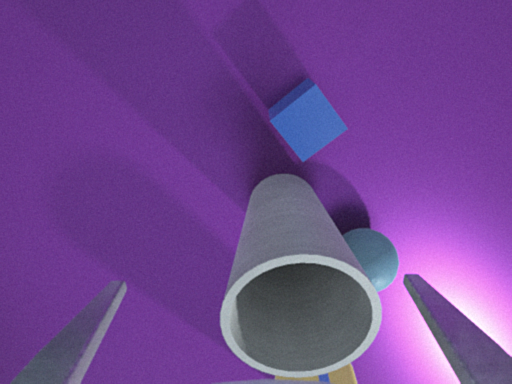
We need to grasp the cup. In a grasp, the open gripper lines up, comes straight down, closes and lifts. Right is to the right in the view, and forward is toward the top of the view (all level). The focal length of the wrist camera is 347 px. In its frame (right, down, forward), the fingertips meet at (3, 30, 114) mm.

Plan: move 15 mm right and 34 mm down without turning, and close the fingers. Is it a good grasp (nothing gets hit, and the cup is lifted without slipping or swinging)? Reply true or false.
false

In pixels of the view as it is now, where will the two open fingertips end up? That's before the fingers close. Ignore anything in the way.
(190, 232) and (408, 226)

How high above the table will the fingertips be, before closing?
81 mm

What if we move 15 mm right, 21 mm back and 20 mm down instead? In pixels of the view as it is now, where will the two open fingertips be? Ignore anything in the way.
(186, 295) and (411, 289)

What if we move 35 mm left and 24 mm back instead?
(39, 338) and (293, 332)

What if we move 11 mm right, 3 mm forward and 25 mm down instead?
(174, 237) and (408, 231)

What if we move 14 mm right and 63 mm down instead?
(197, 202) and (382, 197)
